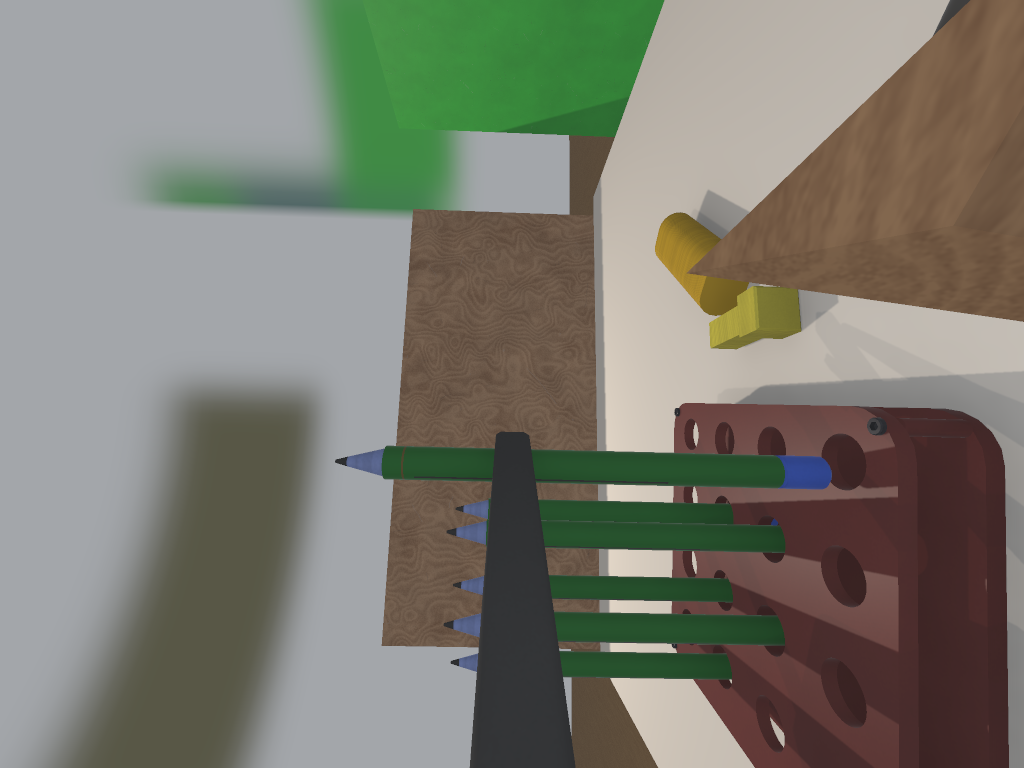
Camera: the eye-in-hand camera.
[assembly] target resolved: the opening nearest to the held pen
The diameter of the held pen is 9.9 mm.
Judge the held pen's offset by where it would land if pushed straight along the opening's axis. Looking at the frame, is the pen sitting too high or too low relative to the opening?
Too low

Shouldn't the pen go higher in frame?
Yes
